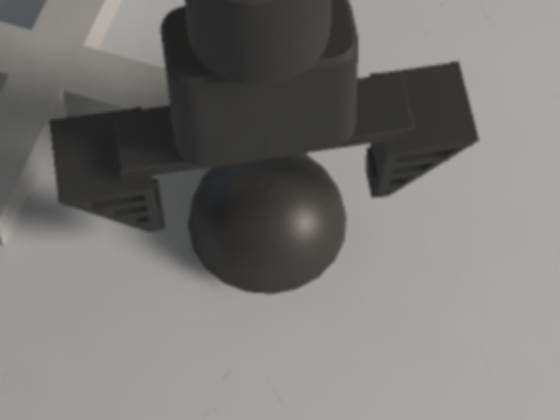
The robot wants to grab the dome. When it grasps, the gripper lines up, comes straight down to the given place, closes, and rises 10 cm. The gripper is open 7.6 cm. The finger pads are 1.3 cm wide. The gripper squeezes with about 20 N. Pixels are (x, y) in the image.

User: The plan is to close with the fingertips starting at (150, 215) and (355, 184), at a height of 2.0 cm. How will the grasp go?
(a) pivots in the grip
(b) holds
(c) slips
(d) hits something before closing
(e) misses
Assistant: c
